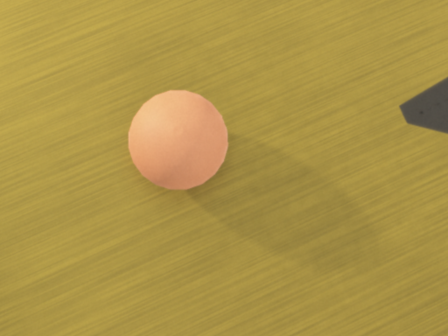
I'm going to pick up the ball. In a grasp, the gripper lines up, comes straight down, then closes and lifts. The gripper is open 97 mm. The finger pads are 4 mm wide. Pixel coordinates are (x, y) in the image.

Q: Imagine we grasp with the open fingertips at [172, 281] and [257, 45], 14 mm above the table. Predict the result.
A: It slips out as the fingers close.
